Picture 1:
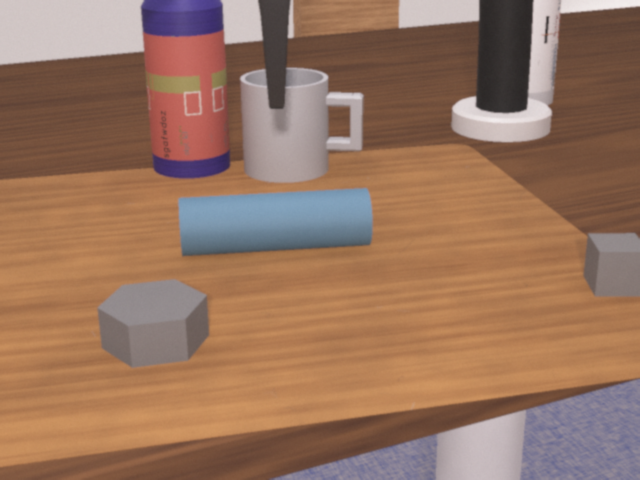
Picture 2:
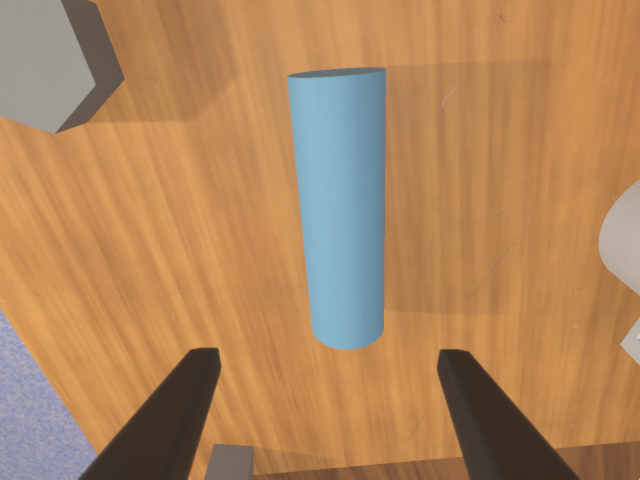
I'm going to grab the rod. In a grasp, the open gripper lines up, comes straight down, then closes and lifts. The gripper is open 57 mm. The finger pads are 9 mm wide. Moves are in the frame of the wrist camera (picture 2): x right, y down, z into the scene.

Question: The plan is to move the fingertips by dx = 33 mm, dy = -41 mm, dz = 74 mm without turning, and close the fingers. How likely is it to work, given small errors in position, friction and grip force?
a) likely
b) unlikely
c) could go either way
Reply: b

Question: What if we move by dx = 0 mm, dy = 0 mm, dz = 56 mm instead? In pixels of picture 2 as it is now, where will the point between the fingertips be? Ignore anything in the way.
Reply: (325, 316)

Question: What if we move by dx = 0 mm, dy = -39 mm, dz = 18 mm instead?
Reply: (327, 214)

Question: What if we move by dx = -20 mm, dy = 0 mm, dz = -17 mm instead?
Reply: (239, 381)

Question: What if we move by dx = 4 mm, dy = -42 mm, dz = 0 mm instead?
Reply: (343, 196)

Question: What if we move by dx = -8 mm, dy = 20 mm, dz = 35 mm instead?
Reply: (304, 385)

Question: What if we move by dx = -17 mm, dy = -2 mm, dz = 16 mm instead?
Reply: (272, 334)

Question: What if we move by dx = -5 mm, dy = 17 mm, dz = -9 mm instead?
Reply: (309, 440)

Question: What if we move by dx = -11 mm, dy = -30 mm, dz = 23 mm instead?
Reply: (291, 242)
